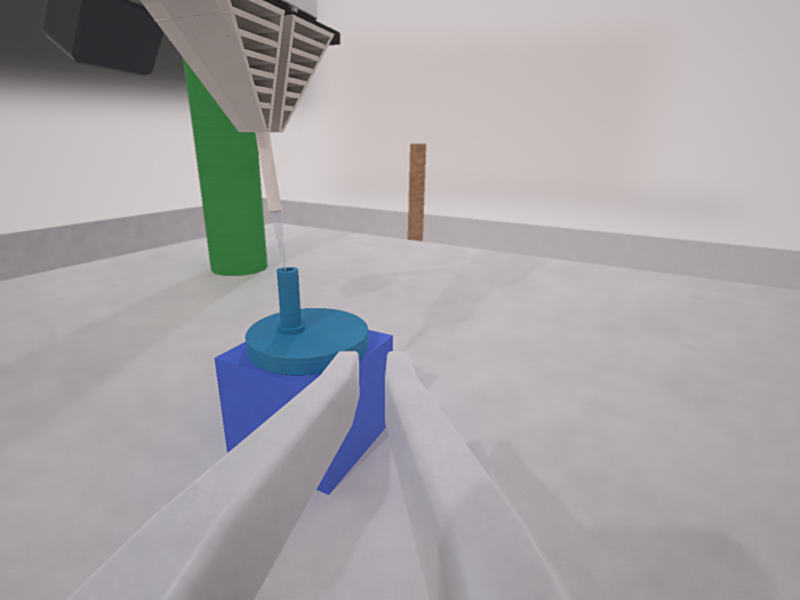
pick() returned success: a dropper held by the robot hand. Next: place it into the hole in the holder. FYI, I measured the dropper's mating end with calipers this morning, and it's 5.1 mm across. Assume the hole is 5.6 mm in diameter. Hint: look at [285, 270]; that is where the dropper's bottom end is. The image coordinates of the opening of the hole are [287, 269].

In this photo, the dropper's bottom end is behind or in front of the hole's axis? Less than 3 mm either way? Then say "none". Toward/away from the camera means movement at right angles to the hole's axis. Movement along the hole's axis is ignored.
none
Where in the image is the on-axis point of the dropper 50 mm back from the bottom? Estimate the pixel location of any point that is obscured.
[267, 162]
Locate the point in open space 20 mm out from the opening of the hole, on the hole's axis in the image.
[284, 229]
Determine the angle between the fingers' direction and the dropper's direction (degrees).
4.4 degrees
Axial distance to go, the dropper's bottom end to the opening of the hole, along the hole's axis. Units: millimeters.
0.2 mm
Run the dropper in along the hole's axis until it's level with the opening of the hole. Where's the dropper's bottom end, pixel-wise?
[285, 270]
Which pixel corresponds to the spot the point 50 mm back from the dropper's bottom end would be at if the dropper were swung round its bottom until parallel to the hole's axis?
[277, 162]
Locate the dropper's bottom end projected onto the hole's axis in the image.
[287, 269]
